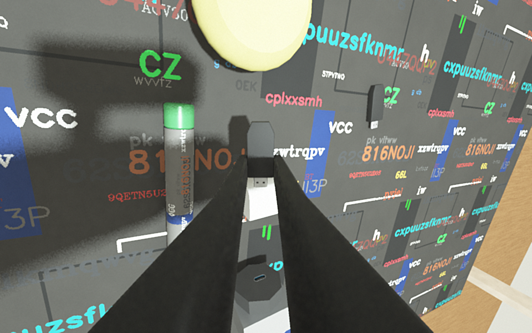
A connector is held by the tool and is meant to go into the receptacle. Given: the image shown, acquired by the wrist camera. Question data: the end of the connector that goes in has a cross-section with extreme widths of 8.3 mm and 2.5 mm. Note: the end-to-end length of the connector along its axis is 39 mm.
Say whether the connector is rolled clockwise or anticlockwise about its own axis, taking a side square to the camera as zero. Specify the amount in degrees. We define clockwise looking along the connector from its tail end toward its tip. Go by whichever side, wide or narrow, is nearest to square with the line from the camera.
Unclear from this view: probably between 3 degrees clockwise and 25 degrees anticlockwise. I'd look again from closer, or from another side.
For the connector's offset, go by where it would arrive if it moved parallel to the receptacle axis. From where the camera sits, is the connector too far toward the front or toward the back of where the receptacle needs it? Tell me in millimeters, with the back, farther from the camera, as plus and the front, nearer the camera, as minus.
-14.1 mm
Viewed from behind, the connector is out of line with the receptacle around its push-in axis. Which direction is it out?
Clockwise
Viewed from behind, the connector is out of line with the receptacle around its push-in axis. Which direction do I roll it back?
Counterclockwise
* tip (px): x=260, y=186
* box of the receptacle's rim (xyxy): [254, 274, 265, 280]
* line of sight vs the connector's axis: 66 degrees
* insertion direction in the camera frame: [0.03, 0.94, 0.35]
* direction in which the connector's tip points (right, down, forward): [0.00, 0.94, 0.33]
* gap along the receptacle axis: 85.2 mm
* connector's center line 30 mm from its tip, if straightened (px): x=258, y=138
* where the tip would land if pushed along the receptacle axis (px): x=264, y=293
